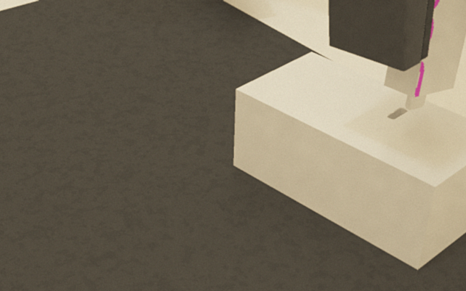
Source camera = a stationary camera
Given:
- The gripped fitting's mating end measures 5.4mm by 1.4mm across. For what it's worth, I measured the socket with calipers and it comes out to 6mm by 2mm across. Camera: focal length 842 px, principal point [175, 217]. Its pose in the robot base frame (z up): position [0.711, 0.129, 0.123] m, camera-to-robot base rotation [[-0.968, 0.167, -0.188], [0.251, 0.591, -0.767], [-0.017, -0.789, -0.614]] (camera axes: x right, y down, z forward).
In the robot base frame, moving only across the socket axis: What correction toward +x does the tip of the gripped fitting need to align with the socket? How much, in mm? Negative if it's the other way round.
2
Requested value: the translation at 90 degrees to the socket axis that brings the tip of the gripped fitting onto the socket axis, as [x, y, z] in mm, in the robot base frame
[1.9, -3.5, 0.0]
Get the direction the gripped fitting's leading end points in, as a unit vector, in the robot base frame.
[0.12, 0.14, -0.98]
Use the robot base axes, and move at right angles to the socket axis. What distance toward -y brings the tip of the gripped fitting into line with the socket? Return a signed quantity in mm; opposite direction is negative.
3
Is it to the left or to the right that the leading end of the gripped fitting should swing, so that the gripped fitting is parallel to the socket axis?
right
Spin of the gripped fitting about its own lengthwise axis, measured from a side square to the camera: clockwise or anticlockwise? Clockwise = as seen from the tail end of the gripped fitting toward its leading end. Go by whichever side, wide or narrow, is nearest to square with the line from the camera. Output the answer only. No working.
clockwise
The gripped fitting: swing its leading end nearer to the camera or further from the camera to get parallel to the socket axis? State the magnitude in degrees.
further, 10°
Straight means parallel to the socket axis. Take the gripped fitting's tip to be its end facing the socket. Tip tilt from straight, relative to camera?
10° toward the camera.
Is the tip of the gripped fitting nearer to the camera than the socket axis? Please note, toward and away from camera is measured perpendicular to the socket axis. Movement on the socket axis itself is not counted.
yes
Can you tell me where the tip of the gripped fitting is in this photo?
[414, 107]
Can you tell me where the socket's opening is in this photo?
[397, 113]
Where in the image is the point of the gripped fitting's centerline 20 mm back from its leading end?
[433, 19]
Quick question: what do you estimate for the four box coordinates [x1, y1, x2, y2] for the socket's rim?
[385, 107, 408, 119]
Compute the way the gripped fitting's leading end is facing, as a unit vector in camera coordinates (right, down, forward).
[-0.07, 0.88, 0.47]
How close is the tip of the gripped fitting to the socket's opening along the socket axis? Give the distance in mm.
3 mm
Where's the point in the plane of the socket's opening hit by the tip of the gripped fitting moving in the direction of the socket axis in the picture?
[412, 119]
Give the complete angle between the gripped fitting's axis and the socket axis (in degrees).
11°
